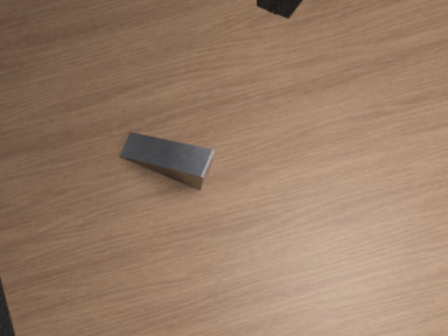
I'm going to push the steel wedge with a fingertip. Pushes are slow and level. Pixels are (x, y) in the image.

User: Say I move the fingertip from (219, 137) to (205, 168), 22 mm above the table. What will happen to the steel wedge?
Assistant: It slides, and turns clockwise by about 15° (seen from above).
